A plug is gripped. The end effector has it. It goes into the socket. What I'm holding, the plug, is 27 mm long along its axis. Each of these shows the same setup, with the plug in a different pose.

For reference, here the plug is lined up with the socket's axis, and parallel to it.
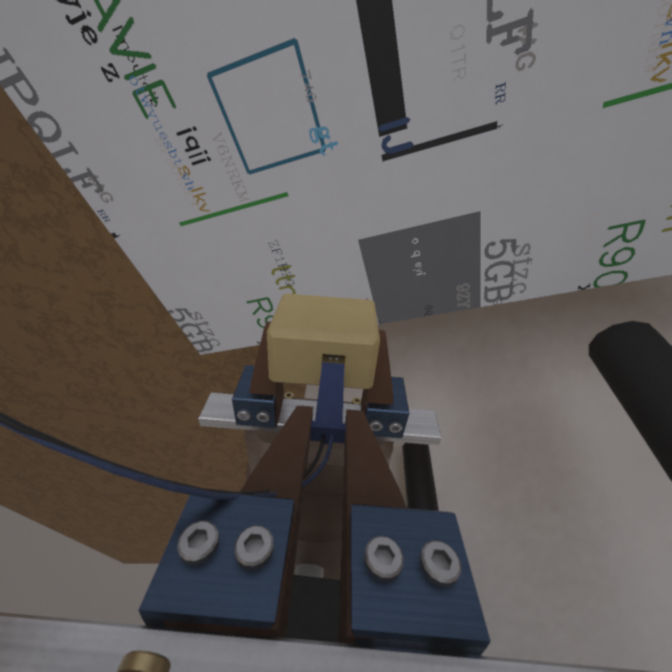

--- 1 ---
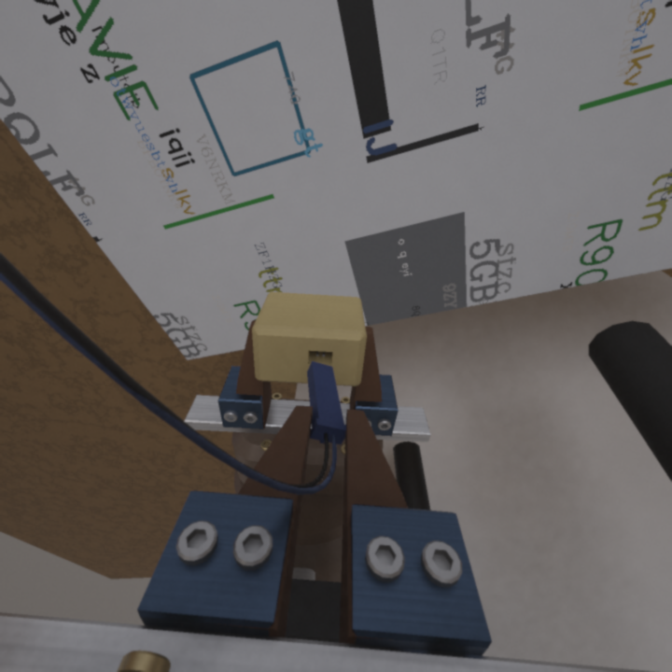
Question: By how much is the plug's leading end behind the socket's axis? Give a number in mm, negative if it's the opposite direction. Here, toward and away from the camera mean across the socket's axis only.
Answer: 2
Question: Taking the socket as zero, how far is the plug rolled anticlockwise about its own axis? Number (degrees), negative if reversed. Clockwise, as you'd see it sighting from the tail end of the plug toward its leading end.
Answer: -19.4
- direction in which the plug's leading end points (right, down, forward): [-0.12, -0.50, 0.86]

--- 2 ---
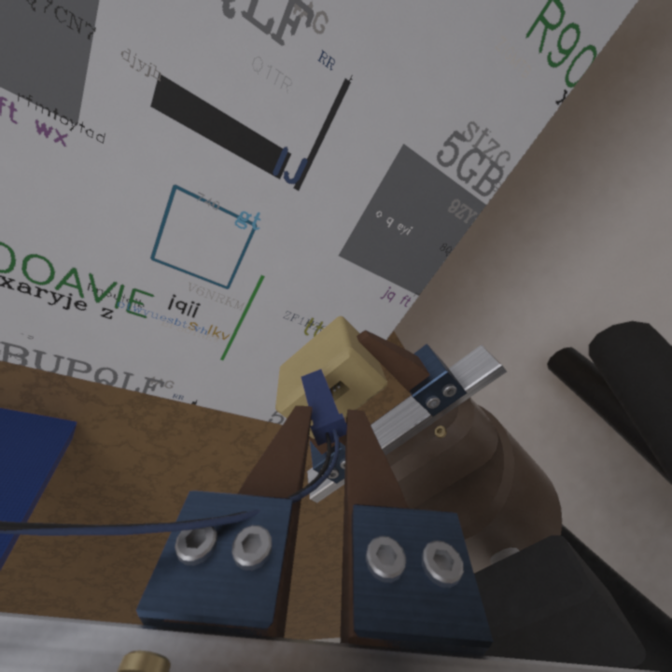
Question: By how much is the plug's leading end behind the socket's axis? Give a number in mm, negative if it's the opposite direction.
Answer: -10
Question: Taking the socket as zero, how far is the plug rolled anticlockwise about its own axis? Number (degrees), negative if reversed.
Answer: -24.7
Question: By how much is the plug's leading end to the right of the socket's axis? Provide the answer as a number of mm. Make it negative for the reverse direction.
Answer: -7
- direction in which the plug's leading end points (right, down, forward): [-0.21, -0.36, 0.91]

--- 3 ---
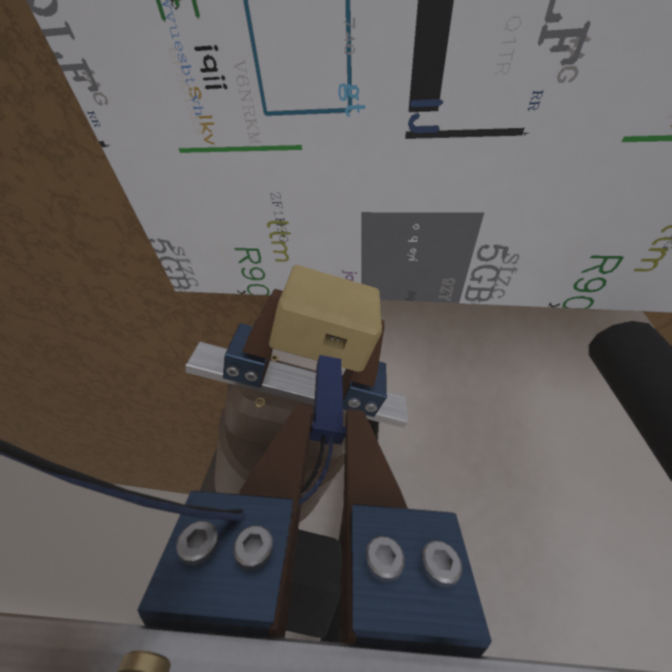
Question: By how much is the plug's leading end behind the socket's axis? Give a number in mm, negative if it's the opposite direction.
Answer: -2
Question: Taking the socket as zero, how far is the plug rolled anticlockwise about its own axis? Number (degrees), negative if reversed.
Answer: 2.2
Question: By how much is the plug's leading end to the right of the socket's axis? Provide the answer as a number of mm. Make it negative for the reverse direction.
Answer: -1
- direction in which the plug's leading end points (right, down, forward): [0.01, -0.62, 0.79]

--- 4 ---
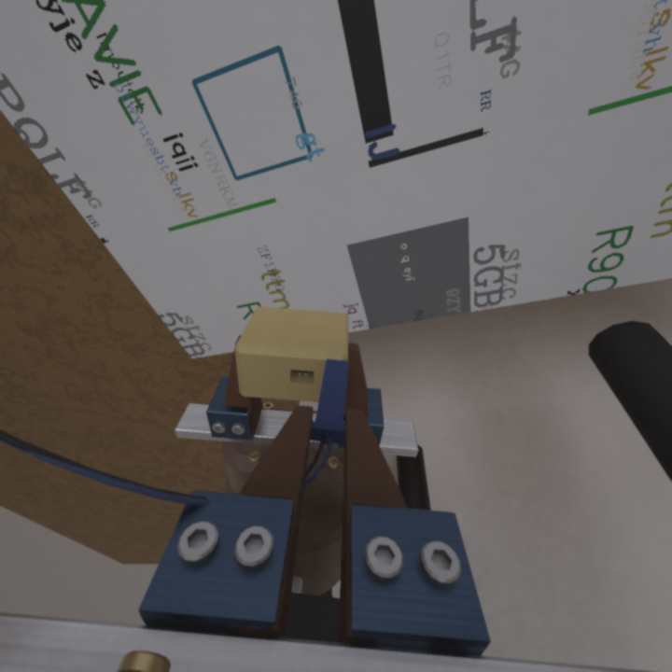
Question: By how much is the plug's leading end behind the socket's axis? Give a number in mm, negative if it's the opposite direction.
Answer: -7
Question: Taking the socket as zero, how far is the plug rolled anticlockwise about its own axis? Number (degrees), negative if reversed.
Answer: 0.0
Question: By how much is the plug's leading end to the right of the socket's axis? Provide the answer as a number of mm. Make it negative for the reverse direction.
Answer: 11
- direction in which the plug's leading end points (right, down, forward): [0.10, -0.57, 0.82]

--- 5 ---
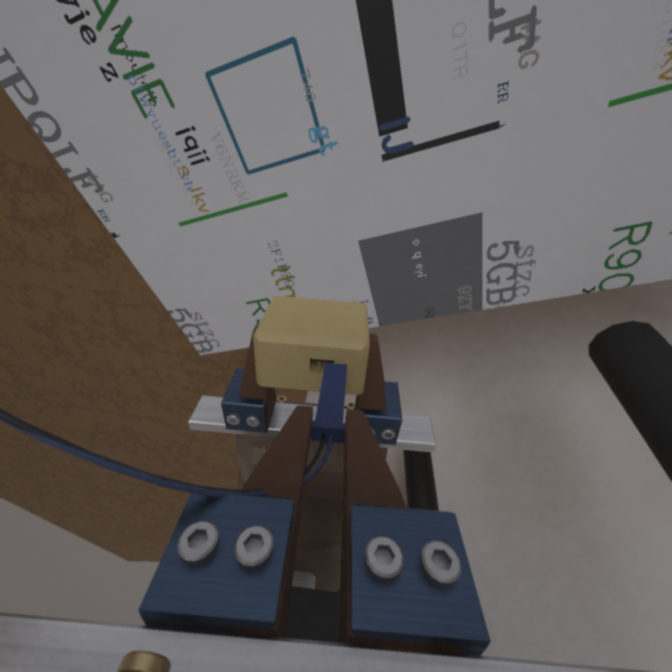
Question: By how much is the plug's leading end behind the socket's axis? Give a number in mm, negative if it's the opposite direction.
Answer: 0
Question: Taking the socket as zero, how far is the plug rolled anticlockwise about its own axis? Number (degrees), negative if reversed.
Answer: 1.6
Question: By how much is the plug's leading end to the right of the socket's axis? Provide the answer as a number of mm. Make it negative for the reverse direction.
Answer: 5
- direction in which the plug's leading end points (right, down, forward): [0.09, -0.51, 0.86]
